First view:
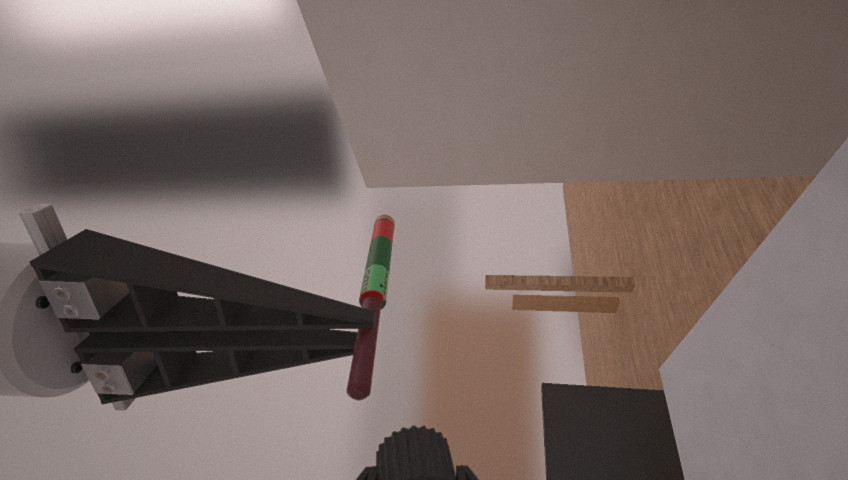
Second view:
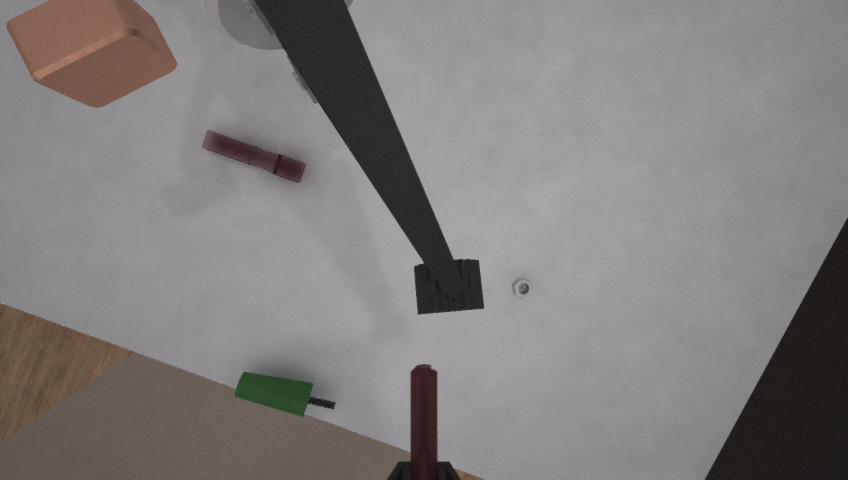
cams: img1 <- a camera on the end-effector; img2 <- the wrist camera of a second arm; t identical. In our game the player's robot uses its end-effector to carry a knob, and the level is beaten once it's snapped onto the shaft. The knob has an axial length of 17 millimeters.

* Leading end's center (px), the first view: (412, 452)
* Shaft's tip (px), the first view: (357, 395)
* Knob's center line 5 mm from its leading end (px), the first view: (414, 466)
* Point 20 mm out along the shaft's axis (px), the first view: (349, 448)
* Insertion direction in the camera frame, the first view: [-0.02, -0.47, 0.88]
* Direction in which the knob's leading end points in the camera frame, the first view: [-0.14, -0.39, 0.91]
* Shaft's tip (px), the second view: (423, 366)
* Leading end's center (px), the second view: (450, 311)
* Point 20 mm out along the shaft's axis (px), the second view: (423, 301)
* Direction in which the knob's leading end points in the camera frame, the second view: [0.09, 0.98, -0.18]
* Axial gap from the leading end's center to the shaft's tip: 14.6 mm
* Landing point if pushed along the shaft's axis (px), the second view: (451, 352)
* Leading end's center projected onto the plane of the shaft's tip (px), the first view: (413, 414)
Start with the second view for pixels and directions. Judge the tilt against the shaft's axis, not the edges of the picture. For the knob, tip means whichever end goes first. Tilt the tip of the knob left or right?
Left
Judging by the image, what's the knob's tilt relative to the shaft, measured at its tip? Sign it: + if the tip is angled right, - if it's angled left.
5°
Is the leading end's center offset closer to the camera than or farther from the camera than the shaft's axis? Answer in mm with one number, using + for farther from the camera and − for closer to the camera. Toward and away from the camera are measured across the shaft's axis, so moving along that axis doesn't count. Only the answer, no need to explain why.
19.5
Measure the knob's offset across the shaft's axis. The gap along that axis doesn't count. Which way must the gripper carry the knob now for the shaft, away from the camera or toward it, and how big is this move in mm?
Toward the camera, 19.5 mm.
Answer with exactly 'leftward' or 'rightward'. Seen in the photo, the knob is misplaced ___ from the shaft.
rightward
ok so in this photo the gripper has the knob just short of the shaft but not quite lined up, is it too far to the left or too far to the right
too far to the right
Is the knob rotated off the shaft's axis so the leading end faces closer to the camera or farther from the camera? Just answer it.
Closer
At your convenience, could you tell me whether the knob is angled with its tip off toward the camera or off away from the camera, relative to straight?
Toward
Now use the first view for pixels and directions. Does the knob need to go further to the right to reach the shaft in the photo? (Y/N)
N
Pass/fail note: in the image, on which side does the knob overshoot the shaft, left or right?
Right
